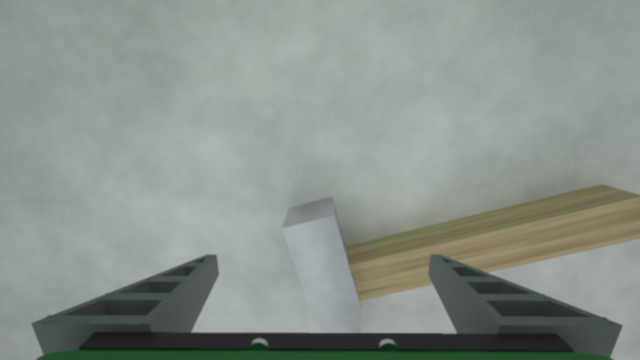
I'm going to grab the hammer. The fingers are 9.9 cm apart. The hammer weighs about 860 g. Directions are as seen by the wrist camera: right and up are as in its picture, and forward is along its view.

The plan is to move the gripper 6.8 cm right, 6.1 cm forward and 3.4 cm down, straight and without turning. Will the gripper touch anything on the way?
Yes.

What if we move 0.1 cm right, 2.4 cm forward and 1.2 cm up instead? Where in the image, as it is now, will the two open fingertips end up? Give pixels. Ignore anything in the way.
[236, 228] and [412, 228]

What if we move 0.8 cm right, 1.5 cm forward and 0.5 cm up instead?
[243, 245] and [431, 245]

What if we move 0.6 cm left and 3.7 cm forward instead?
[232, 244] and [393, 244]

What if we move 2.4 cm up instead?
[217, 213] and [429, 212]

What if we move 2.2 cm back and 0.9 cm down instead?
[195, 306] and [453, 307]

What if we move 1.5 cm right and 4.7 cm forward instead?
[268, 241] and [421, 241]
